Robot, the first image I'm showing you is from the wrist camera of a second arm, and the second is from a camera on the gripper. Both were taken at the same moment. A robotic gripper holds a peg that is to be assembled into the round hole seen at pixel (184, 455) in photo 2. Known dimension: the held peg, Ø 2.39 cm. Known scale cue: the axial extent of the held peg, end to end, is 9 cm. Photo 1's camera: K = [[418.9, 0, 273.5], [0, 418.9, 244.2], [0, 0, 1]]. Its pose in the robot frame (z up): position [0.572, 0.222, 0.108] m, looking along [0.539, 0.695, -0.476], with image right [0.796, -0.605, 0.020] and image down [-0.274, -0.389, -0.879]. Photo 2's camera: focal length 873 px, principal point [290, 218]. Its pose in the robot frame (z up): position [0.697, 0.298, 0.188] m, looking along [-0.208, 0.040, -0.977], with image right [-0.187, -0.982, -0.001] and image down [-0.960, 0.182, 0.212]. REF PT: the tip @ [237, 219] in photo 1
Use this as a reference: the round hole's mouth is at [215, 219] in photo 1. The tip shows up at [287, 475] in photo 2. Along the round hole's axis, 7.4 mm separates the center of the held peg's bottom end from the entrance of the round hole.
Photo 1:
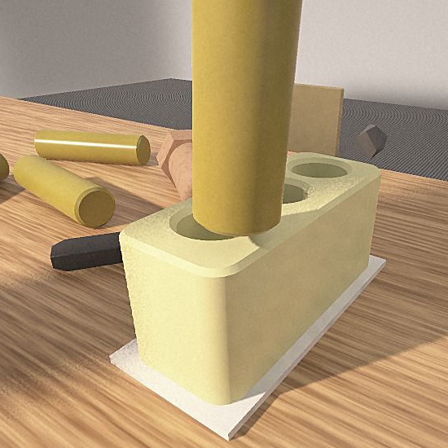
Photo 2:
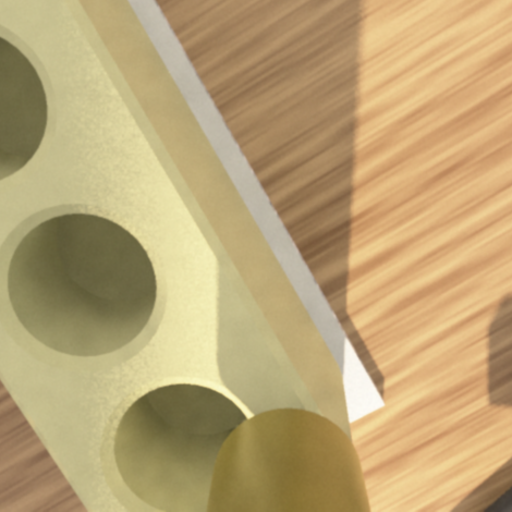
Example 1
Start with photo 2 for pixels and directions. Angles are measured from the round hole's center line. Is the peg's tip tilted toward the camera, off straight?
No.
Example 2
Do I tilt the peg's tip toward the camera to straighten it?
Yes.
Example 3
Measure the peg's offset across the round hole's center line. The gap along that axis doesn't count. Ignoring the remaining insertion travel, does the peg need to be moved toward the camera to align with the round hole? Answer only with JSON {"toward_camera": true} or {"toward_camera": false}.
{"toward_camera": false}
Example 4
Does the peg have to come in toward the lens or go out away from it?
out
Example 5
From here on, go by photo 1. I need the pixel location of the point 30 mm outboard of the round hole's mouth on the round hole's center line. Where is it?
[210, 122]
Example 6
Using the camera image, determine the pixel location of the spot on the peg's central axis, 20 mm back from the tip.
[240, 147]
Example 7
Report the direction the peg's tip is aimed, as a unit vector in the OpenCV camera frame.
[-0.08, 0.88, 0.46]
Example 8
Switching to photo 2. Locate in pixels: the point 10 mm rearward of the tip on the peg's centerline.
[288, 504]
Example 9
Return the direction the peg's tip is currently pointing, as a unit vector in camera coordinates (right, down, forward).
[-0.01, -0.15, 0.99]
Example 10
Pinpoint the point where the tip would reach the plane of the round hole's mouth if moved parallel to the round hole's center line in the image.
[287, 453]
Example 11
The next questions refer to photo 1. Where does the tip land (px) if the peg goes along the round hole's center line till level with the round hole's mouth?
[237, 243]
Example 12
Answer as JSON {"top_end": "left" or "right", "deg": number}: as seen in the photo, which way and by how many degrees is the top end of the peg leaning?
{"top_end": "right", "deg": 4}
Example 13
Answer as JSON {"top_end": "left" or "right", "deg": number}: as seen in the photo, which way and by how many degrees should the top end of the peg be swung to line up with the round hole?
{"top_end": "left", "deg": 4}
